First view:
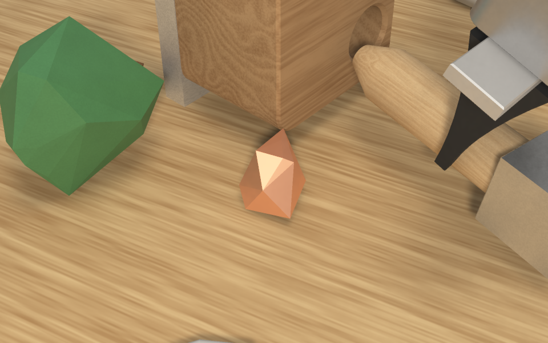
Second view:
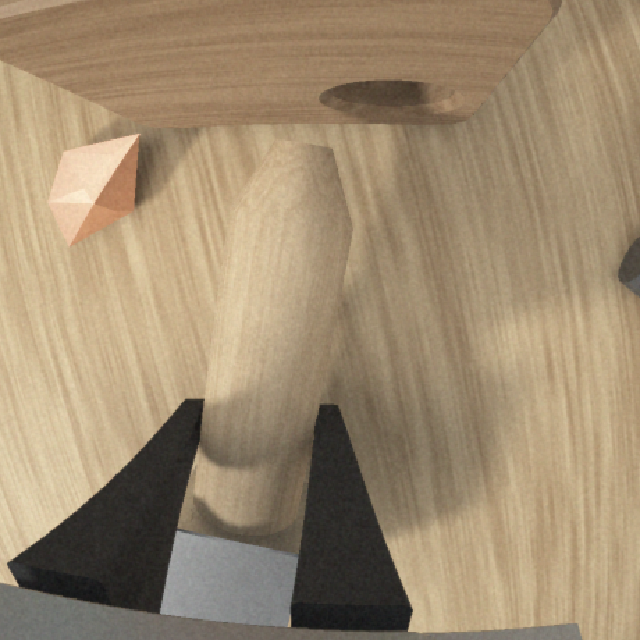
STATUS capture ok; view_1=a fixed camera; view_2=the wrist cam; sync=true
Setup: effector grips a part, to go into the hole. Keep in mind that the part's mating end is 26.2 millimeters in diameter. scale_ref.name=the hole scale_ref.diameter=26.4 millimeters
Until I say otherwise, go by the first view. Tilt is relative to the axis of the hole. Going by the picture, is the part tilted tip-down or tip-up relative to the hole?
tip-up
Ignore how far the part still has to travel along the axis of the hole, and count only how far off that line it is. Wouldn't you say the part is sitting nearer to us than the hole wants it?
Yes
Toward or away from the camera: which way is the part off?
Toward the camera
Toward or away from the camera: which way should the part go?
Away from the camera
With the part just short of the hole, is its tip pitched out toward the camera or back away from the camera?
Back away from the camera
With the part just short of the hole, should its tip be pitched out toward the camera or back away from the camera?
Out toward the camera
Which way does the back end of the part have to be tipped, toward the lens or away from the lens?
Away from the lens
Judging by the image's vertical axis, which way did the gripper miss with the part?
Down
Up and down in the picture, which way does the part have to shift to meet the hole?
Up
